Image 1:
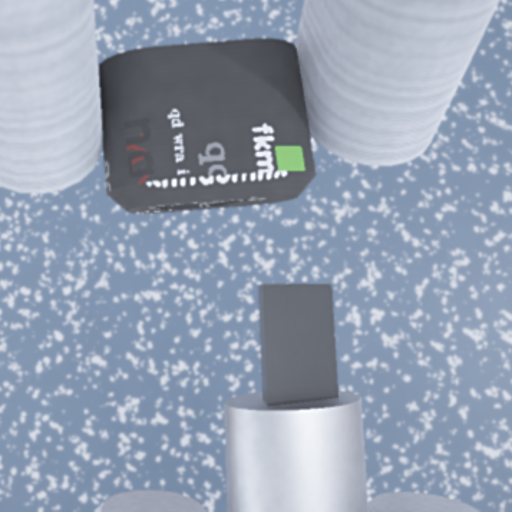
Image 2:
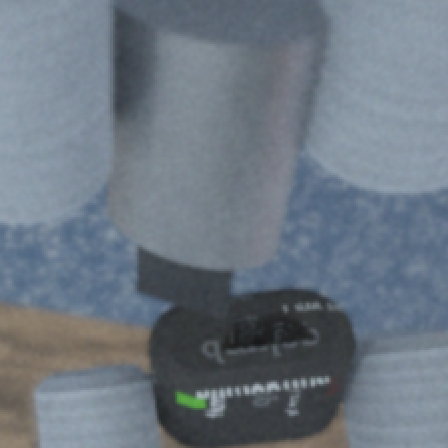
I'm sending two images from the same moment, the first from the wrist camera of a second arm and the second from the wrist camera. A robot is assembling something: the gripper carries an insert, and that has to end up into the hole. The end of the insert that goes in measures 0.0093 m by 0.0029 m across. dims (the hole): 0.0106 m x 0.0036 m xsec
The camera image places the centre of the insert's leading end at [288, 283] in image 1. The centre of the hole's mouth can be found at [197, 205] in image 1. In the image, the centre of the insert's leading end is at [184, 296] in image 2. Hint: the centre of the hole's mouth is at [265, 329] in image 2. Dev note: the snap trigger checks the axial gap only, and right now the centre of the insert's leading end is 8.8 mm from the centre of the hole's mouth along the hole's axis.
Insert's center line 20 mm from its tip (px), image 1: [298, 492]
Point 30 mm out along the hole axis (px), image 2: [283, 147]
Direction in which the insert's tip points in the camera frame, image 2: [0.05, 0.68, 0.73]
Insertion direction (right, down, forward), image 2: [0.12, 0.64, 0.76]
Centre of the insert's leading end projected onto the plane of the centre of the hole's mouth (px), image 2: [186, 339]
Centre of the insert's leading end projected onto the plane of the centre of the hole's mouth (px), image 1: [276, 199]
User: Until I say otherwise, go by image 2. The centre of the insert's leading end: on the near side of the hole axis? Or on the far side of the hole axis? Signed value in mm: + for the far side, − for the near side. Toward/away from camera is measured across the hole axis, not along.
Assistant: -1.8
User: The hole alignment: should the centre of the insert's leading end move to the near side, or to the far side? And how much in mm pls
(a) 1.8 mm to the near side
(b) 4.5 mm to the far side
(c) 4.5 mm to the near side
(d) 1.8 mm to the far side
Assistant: d
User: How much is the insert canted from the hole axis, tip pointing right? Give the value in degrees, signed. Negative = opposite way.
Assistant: -4
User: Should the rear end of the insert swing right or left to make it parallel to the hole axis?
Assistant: Left
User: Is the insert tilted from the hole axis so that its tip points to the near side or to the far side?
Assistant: Near side
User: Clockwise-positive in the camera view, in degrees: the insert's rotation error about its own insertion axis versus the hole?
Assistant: 27°
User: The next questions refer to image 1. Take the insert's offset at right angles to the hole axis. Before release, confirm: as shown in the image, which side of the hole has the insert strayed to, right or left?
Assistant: Right
